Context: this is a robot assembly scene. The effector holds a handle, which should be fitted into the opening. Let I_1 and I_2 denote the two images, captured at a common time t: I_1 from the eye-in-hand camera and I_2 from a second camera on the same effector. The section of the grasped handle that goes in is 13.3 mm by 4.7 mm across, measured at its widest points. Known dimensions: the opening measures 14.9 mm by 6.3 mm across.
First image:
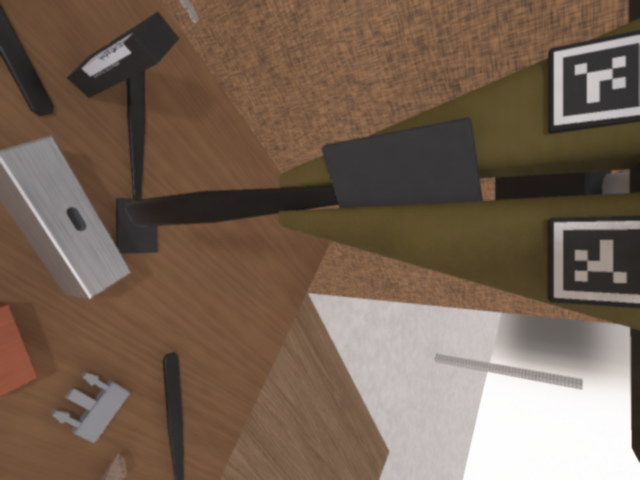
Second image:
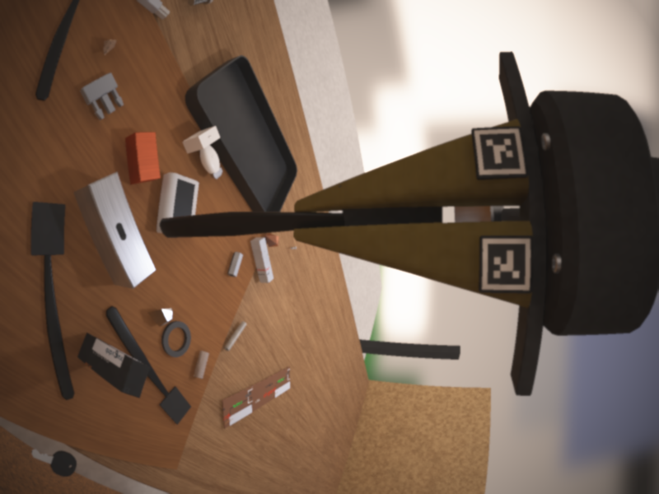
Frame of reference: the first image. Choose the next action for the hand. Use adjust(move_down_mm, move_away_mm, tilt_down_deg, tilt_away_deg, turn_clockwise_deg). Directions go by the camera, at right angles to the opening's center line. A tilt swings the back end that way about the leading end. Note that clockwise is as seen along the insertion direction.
adjust(0.2, -0.4, 0, 0, 0)
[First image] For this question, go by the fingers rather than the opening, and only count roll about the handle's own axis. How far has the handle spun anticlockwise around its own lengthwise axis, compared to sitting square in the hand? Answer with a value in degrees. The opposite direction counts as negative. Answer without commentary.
31
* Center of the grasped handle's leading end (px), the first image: (130, 214)
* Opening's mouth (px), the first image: (76, 219)
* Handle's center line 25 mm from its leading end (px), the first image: (159, 211)
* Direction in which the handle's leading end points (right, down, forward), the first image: [-0.80, 0.01, 0.59]
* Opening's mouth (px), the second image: (121, 231)
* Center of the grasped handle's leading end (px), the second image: (162, 228)
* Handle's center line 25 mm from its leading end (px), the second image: (186, 226)
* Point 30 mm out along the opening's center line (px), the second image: (139, 230)
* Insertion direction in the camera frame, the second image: [-0.93, -0.01, 0.37]
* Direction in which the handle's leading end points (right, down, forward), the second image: [-0.93, -0.01, 0.37]
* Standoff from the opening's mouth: 59 mm
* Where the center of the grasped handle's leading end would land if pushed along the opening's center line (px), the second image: (120, 231)
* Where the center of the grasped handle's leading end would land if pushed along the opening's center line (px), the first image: (77, 218)
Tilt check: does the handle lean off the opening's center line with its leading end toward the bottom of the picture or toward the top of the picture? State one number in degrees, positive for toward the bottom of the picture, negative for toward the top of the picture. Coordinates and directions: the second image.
0
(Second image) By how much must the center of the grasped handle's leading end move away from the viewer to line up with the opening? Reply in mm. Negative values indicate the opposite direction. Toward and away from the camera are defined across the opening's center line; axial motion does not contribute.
0
